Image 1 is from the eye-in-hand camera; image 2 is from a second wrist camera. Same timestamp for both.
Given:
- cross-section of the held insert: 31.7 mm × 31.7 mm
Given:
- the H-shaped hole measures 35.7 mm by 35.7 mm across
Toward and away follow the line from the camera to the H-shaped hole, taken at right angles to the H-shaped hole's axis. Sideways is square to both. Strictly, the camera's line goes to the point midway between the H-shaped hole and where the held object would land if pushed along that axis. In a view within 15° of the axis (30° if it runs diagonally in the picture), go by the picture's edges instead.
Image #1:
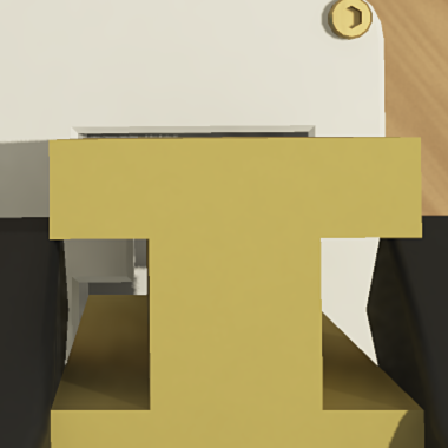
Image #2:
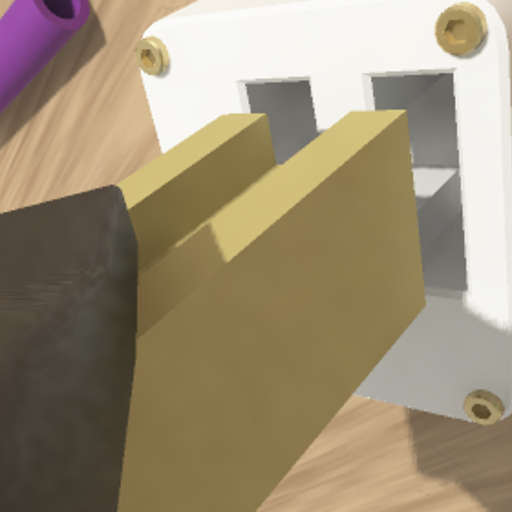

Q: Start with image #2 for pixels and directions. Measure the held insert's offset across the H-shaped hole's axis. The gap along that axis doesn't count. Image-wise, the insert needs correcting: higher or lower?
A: Lower
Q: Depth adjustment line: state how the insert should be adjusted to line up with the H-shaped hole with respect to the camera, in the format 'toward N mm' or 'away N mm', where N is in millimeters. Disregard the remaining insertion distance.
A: toward 1.0 mm
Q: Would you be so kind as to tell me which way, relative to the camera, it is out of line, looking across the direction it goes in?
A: Away from the camera
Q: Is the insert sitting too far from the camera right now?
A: Yes
